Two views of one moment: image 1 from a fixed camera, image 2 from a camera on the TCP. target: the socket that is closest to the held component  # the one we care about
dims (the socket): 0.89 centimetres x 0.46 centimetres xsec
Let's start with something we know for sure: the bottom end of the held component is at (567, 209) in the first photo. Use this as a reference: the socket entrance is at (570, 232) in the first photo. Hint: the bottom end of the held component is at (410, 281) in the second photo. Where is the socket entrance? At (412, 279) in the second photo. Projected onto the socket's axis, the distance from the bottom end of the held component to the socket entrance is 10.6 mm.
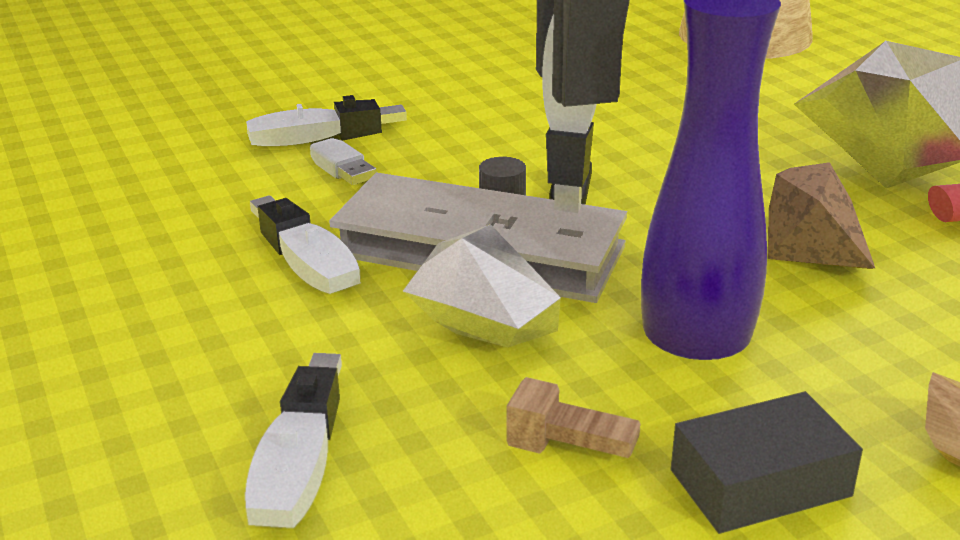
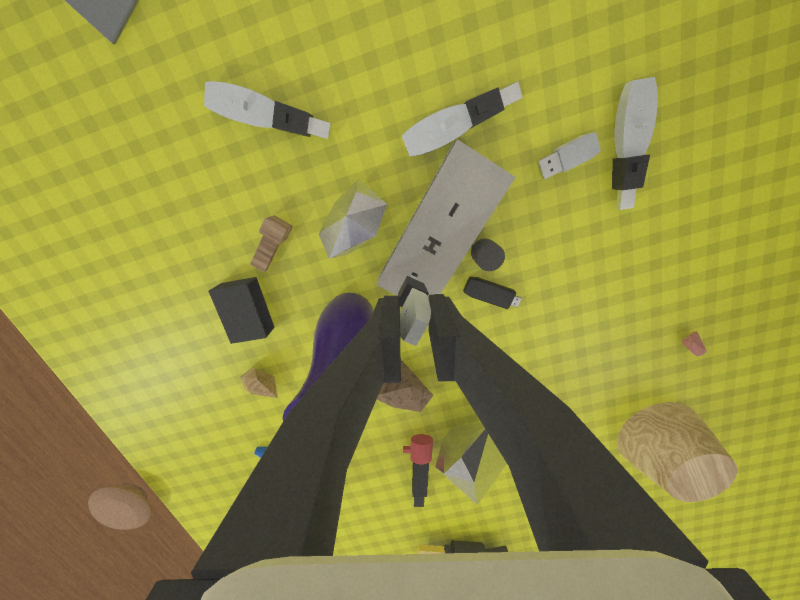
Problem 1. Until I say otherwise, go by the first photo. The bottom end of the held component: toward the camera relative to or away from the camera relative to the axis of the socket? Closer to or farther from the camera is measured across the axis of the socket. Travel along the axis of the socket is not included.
Toward
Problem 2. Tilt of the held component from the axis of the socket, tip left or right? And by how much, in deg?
0.0°
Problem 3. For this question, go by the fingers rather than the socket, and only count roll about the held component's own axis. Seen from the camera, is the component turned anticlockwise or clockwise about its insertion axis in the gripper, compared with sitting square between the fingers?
Clockwise
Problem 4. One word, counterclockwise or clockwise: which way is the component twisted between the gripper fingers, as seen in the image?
clockwise
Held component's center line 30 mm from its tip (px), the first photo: (570, 131)
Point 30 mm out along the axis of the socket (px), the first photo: (572, 156)
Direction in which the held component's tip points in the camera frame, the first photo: [0.01, 0.85, 0.52]
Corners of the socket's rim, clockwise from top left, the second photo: (412, 271), (418, 275), (412, 286), (406, 282)
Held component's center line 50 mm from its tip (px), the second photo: (413, 313)
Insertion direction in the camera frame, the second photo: [0.00, -0.37, 0.93]
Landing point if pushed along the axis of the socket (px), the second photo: (410, 276)
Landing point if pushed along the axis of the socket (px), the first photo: (566, 235)
